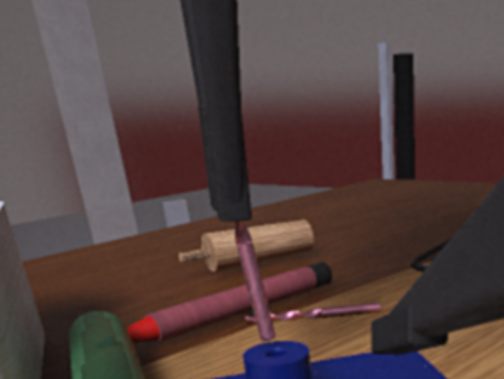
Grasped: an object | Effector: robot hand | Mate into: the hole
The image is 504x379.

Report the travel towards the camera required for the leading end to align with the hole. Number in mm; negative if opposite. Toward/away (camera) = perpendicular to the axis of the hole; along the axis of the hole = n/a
7.1
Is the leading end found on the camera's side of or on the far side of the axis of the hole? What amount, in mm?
7.1 mm to the far side
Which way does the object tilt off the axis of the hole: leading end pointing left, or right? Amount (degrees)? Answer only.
6° right
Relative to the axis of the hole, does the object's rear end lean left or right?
Left
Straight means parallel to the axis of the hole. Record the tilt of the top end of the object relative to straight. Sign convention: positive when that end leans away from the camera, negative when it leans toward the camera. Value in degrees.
7°
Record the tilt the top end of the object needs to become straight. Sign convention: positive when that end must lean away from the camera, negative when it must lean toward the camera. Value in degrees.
-7°
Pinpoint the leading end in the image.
(268, 338)
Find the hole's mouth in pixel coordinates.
(276, 352)
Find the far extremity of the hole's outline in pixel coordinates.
(275, 348)
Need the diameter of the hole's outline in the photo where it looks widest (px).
20
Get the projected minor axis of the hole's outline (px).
7
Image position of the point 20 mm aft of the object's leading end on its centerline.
(253, 278)
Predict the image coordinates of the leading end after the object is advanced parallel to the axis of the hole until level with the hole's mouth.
(269, 345)
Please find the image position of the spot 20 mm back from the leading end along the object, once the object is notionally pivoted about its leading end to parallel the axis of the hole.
(260, 278)
